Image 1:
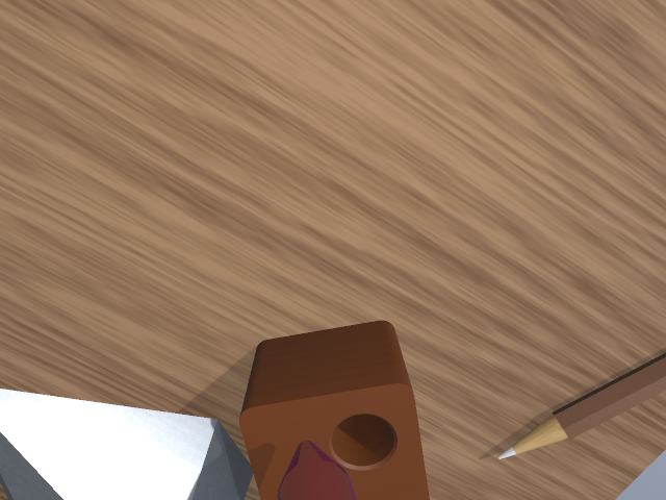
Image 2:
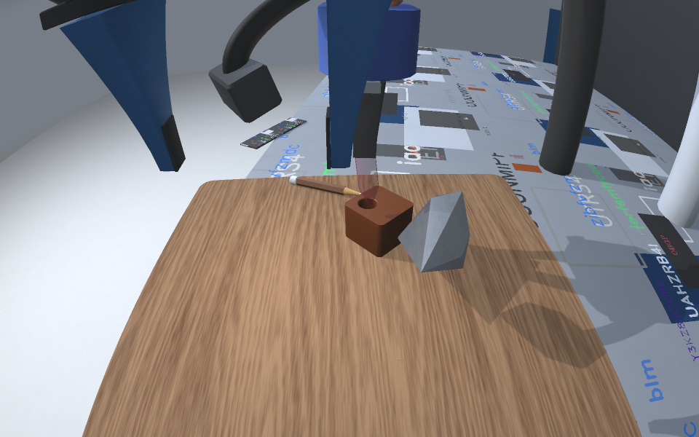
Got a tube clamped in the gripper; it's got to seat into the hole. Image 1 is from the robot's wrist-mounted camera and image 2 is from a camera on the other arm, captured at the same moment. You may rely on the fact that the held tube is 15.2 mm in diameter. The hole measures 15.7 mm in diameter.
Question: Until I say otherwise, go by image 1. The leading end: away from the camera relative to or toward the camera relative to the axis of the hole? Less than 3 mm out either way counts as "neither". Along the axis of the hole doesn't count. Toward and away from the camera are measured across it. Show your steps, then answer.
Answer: Image 1: leading end at (306, 447), hole at (363, 442)
Image 2: leading end at (370, 203), hole at (367, 203)
Let g be the gap along the axis, d the offset away from image 1's camera, and s the offset to the right in image 1
s ≈ -13.6 mm
In image 1 it looks -0.3 mm out along the axis: 0.64 g + 0.77 d + 0.06 s = -0.3
In image 2 it looks 2.1 mm across the axis (right is positive): 0.79 d - 0.62 s = 2.1
Solving: g = 10.4 mm, d = -8.0 mm
Answer: toward

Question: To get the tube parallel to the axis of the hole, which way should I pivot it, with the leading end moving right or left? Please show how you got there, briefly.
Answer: Leading end at (306, 447)
10 mm back along its center line: (312, 479)
If it were straight, that would be at (304, 480)
The difference has a component of 7.9 px right
At about 4.85 px/mm, that's 7.9 / 4.85 = 1.6 mm
Its rear end leans asin(1.6 / 10) = 9° that way, so its leading end points left
Answer: right

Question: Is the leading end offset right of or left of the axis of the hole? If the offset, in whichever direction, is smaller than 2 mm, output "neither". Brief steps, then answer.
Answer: Leading end at (306, 447), hole at (363, 442)
Gap along the axis ≈ 10.5 mm
Pushed straight in, it lands at (307, 417)
Its miss has a component of 55.0 px left
Scale that way ≈ 4.05 px/mm
Offset = 55.0 / 4.05 = 13.6 mm
Answer: left
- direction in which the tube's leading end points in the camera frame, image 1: [-0.18, -0.29, 0.94]
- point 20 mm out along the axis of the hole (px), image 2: (368, 182)
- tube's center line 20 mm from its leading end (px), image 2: (367, 179)
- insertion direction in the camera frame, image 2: [0.02, 0.80, 0.60]
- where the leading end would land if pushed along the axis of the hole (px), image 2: (370, 214)
